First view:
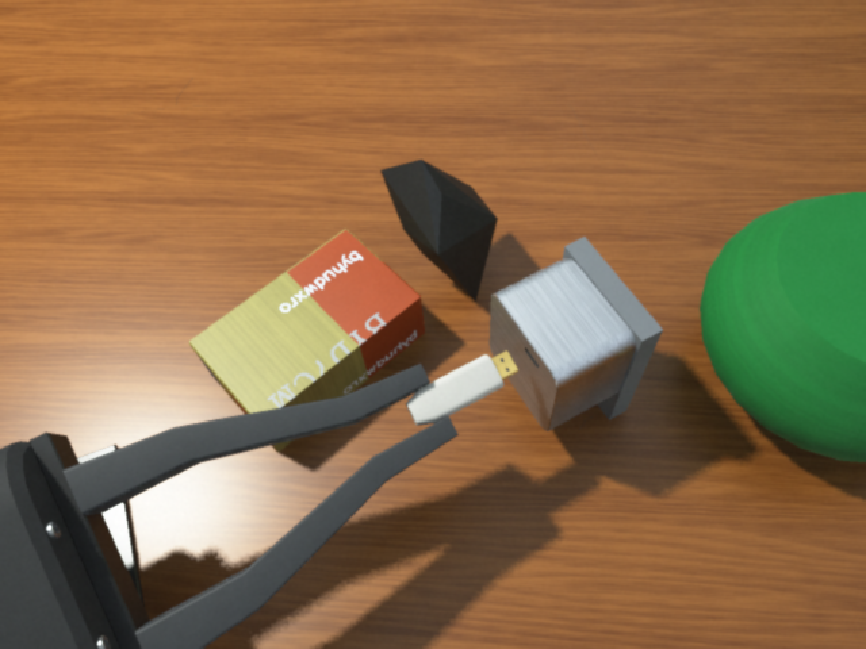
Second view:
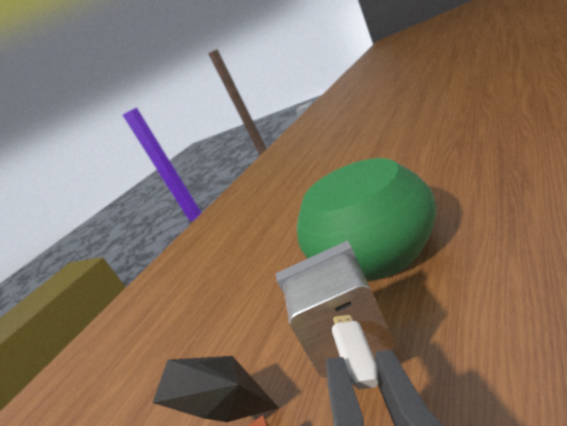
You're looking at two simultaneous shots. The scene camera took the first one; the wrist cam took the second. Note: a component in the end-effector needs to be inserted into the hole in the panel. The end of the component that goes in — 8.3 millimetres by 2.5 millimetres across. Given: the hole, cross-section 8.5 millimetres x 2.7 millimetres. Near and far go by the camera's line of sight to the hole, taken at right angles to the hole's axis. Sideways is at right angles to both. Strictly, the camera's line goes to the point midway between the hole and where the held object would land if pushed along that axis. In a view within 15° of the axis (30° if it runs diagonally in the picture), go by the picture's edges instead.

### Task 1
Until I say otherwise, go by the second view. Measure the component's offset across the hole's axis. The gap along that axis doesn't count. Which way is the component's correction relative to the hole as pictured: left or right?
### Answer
Right
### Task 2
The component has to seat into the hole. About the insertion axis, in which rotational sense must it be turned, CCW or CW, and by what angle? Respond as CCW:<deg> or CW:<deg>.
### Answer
CCW:20
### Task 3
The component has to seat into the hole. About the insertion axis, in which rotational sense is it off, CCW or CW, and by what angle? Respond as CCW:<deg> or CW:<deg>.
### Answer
CW:20
